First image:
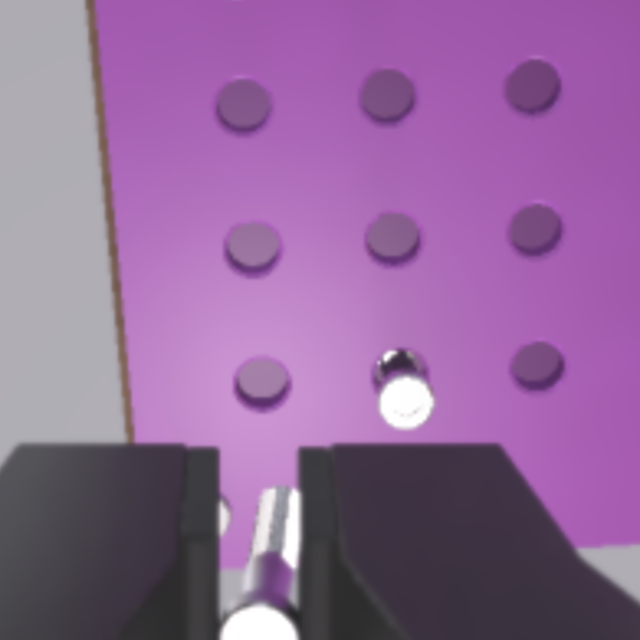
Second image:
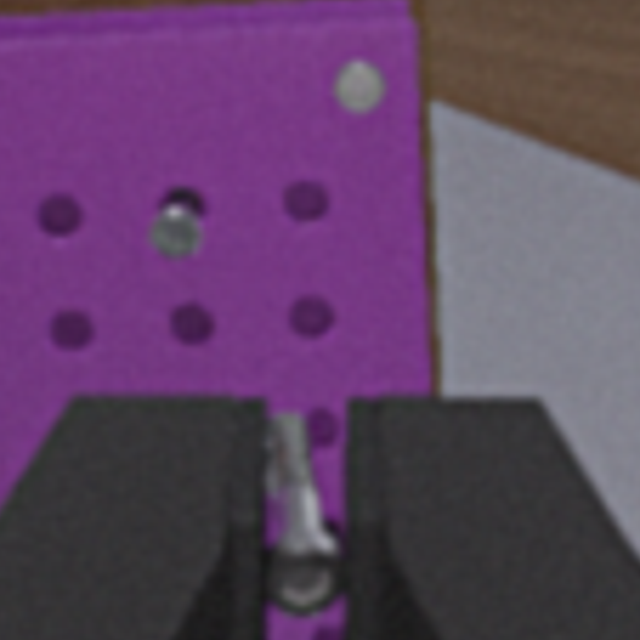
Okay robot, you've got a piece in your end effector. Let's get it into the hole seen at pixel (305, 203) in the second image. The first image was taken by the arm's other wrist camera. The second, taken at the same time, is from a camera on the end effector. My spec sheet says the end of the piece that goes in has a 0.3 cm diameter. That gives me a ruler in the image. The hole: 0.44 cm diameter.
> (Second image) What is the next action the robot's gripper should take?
Tilt the piece's rear end 4 degrees left, pivoting on its tip. Shift the piece 1.1 mm right and 4.2 mm to the near side. Then push it straight in.
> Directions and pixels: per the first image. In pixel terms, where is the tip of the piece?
(280, 505)
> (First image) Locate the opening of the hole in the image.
(262, 384)
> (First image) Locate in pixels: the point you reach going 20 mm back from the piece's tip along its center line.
(260, 634)
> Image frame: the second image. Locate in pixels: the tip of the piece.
(285, 430)
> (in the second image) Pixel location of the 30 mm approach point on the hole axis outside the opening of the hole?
(303, 318)
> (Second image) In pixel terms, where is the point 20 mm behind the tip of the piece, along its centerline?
(303, 576)
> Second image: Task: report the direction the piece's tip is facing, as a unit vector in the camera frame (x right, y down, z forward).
[-0.09, -0.18, 0.98]
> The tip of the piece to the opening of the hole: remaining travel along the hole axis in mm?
40.8 mm
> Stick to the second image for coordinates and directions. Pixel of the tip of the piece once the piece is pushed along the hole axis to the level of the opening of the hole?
(293, 244)
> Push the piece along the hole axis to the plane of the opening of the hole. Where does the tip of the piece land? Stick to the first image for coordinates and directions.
(275, 337)
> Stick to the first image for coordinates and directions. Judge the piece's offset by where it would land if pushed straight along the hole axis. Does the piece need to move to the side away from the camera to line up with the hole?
Yes
